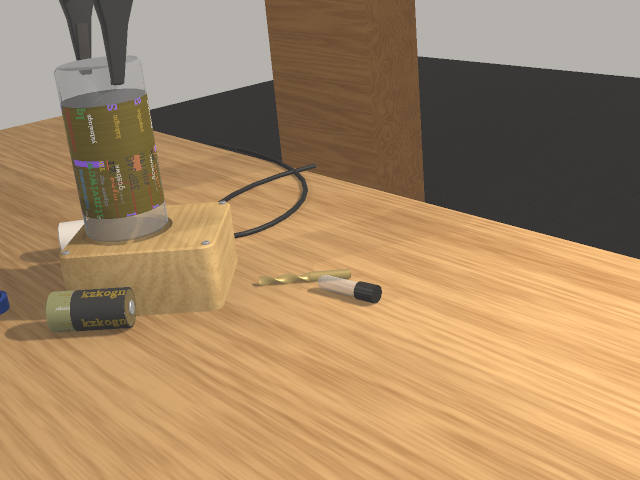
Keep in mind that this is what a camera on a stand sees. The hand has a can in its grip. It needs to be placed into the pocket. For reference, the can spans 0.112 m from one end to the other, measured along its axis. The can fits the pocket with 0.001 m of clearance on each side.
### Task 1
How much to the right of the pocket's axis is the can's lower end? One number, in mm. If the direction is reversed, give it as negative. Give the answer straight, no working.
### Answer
0.2

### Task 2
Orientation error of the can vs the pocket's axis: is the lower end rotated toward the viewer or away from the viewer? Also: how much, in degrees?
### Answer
0°
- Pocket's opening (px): (127, 228)
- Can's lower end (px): (127, 228)
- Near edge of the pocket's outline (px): (130, 242)
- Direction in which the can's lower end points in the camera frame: [0.09, 0.93, 0.36]

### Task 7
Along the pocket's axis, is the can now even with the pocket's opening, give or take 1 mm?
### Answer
Yes
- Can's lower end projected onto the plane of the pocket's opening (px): (127, 228)
